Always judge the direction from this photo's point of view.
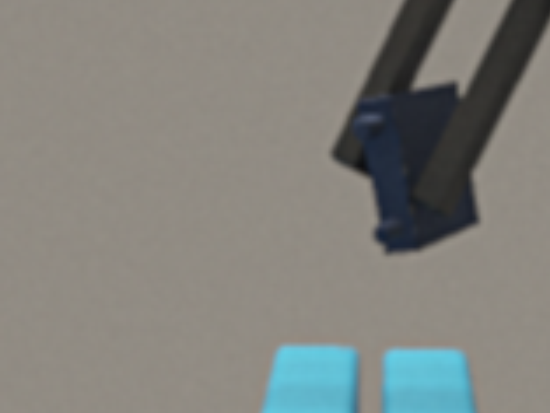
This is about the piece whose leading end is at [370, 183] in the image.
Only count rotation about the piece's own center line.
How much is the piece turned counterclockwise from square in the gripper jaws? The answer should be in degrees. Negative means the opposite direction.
31
